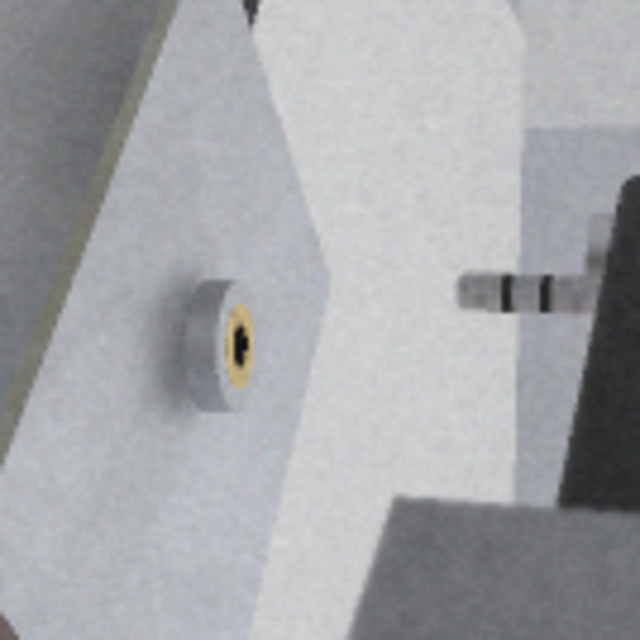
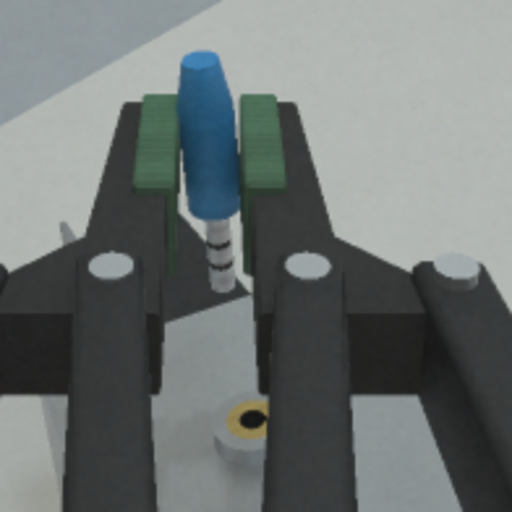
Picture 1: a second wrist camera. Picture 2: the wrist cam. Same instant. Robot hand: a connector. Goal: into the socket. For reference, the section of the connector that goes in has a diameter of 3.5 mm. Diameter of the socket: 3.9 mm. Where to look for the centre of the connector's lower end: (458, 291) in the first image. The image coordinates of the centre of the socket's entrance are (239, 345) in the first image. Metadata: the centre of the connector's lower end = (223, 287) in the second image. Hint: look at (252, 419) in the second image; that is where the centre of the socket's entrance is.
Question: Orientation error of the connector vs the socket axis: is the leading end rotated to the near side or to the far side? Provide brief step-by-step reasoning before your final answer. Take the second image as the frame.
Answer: If it were straight, the connector would be seen about 54° from end-on
It's seen about 52° from end-on
Its rear end leans 54 - 52 = 2° to the near side, so its leading end points to the far side
=> Far side
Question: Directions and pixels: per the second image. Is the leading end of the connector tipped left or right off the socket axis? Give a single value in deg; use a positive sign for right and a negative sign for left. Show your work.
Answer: Leading end at (223, 287)
30 mm back along its center line: (204, 103)
If it were straight, that would be at (198, 98)
The difference has a component of 5.8 px right
At about 7.52 px/mm, that's 5.8 / 7.52 = 0.8 mm
Its rear end leans asin(0.8 / 30) = 2° that way, so its leading end points left
=> -2
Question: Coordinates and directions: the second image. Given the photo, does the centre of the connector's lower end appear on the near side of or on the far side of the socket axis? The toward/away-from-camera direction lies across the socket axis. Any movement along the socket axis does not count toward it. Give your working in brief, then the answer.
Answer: The second image: leading end at (223, 287), socket at (252, 419)
The first image: leading end at (458, 291), socket at (239, 345)
Let g be the gap along the axis, d the offset away from the second image's camera, and s the offset to the right in the second image
s ≈ -1.6 mm
In the second image it looks 17.7 mm out along the axis: 0.75 g + 0.66 d = 17.7
In the first image it looks 18.8 mm out along the axis: 0.95 g + 0.26 d + 0.18 s = 18.8
Solving: g = 18.5 mm, d = 5.8 mm
=> Far side
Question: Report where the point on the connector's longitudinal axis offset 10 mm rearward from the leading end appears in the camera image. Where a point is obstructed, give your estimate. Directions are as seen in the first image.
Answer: (568, 294)
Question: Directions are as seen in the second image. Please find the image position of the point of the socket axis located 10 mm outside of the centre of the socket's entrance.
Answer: (245, 361)
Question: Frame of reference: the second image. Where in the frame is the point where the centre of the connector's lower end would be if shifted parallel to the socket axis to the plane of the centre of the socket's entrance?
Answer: (238, 393)
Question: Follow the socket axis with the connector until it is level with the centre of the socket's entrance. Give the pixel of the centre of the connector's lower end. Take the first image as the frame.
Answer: (254, 295)
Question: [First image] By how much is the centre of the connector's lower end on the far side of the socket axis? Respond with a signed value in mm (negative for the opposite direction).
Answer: 3.9
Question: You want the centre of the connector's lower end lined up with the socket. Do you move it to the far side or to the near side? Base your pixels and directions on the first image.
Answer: Near side
